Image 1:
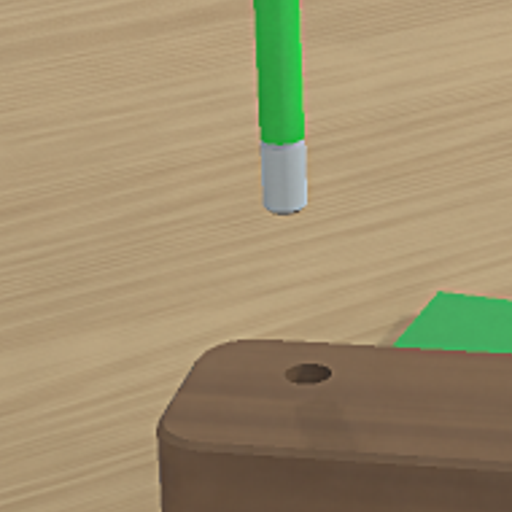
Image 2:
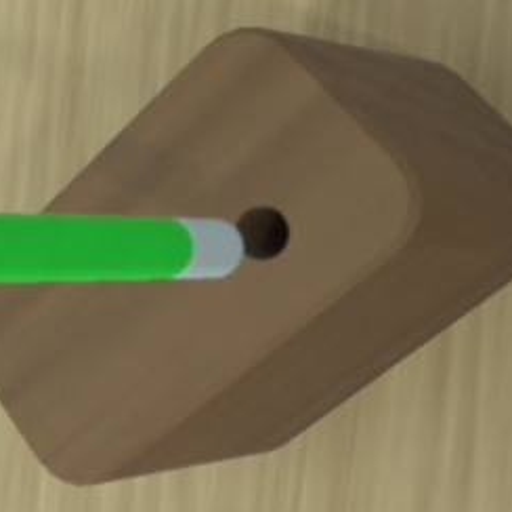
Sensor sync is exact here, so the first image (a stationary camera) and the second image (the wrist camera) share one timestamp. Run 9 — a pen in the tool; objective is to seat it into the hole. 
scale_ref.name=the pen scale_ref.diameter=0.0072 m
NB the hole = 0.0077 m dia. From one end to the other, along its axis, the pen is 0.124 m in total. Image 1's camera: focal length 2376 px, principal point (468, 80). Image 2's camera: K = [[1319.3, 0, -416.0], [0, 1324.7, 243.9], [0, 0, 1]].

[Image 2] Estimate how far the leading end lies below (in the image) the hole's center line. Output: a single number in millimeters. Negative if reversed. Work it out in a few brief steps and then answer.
Leading end at (218, 248), hole at (261, 233)
Gap along the axis ≈ 25.9 mm
Pushed straight in, it lands at (316, 248)
Its miss has a component of 14.8 px down in the image
Scale that way ≈ 7.23 px/mm
Offset = 14.8 / 7.23 = 2.0 mm
Answer: 2.0

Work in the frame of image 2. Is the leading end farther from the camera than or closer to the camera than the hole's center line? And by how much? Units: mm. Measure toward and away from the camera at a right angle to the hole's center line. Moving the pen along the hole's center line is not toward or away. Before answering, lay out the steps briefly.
Image 2: leading end at (218, 248), hole at (261, 233)
Image 1: leading end at (285, 209), hole at (307, 373)
Let g be the gap along the axis, d the offset away from image 2's camera, and s the offset downward in image 2
s ≈ 2.0 mm
In image 2 it looks 4.8 mm out along the axis: 0.44 g + 0.9 d - 0.01 s = 4.8
In image 1 it looks 26.5 mm out along the axis: 0.9 g - 0.35 d + 0.25 s = 26.5
Solving: g = 26.0 mm, d = -7.4 mm
Answer: 7.4 mm closer

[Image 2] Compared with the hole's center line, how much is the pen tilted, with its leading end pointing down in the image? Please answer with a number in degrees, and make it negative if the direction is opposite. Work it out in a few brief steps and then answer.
Leading end at (218, 248)
30 mm back along its center line: (79, 247)
If it were straight, that would be at (78, 248)
The difference has a component of 1.3 px up in the image
At about 9.02 px/mm, that's 1.3 / 9.02 = 0.1 mm
Its rear end leans asin(0.1 / 30) = 0° that way
Answer: 0
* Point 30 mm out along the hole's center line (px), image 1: (301, 201)
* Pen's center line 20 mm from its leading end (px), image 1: (280, 92)
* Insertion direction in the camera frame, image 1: [0.01, 0.95, 0.32]
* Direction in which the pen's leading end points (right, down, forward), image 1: [0.01, 0.95, 0.32]
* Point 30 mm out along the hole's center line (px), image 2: (144, 231)
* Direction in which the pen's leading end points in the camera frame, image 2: [0.80, 0.00, 0.60]
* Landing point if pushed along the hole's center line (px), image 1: (290, 355)

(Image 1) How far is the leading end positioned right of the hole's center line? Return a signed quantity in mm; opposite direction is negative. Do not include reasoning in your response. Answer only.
-2.6

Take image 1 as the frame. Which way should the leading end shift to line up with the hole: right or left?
Right
